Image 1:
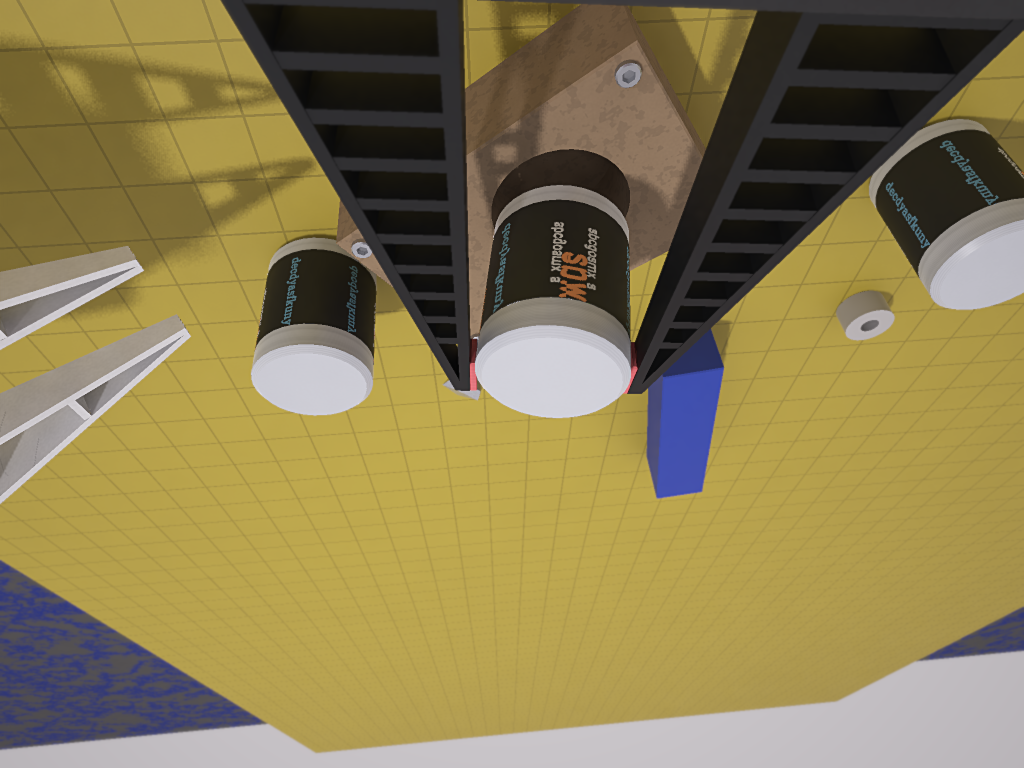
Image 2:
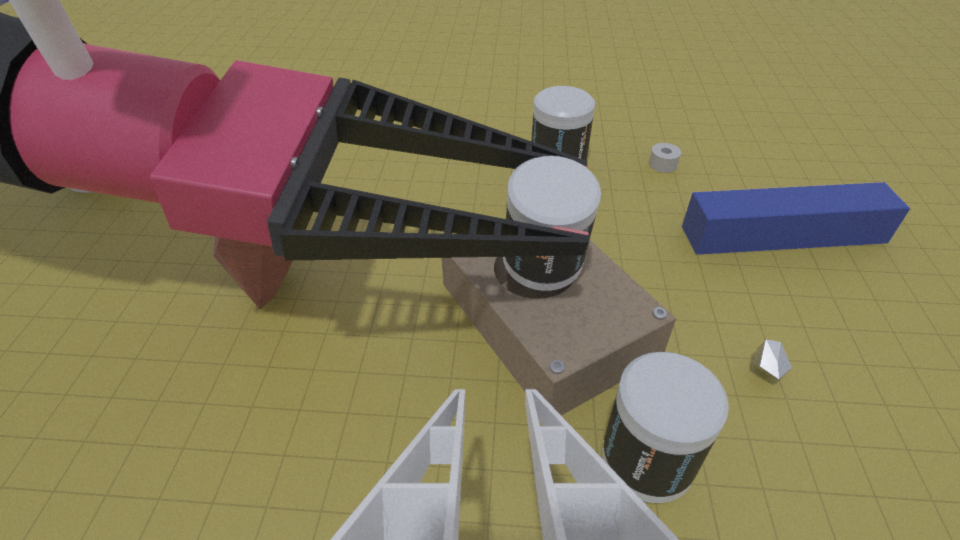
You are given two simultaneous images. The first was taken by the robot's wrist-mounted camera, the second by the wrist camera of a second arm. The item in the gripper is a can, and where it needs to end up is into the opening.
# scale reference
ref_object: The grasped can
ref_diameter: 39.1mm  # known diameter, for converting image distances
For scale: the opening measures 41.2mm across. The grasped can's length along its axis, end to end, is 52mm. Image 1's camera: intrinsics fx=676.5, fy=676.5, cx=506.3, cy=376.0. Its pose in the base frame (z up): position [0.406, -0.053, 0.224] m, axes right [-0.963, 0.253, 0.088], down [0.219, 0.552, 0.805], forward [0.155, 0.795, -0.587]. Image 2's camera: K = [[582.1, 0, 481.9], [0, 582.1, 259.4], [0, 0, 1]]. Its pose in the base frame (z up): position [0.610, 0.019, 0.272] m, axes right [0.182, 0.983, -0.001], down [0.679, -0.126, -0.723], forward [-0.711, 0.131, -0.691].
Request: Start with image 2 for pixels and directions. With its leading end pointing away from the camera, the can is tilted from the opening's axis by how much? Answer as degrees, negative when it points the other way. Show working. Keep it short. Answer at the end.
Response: If it were straight, the can would be seen about 47° from end-on
It's seen about 36° from end-on
Its back end leans 47 - 36 = 11° closer to the camera, so its leading end points farther from the camera
Final answer: 11
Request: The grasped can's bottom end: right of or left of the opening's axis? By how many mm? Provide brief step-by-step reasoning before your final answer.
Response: Leading end at (542, 259), opening at (534, 268)
Gap along the axis ≈ 6.9 mm
Pushed straight in, it lands at (541, 269)
Its miss has a component of 6.8 px right
Scale that way ≈ 2.01 px/mm
Offset = 6.8 / 2.01 = 3.4 mm
Final answer: 3.4 mm right
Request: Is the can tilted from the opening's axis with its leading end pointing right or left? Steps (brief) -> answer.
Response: Leading end at (542, 259)
50 mm back along its center line: (554, 189)
If it were straight, that would be at (550, 175)
The difference has a component of 4.4 px right
At about 2.36 px/mm, that's 4.4 / 2.36 = 1.9 mm
Its back end leans asin(1.9 / 50) = 2° that way, so its leading end points left
Final answer: Left
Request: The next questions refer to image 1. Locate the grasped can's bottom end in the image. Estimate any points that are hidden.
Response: (561, 234)
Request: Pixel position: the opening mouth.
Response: (560, 209)
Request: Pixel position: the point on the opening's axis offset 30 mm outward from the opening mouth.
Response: (575, 282)
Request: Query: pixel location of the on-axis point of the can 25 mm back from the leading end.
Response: (557, 298)
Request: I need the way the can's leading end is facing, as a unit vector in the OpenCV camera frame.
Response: [0.09, -0.82, 0.57]
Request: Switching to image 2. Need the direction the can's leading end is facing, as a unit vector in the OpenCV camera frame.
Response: [-0.01, 0.59, 0.81]
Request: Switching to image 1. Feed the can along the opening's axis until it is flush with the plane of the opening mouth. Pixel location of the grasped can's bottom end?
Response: (558, 218)
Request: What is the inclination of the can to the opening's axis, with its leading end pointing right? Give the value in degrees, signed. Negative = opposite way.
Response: 10
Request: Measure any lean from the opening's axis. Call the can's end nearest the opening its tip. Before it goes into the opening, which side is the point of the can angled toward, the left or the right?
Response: It's angled toward the right.
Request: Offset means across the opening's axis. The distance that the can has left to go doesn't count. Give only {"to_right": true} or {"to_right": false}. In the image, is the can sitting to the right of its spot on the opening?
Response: {"to_right": false}
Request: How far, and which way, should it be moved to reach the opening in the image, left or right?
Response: 1.2 mm right
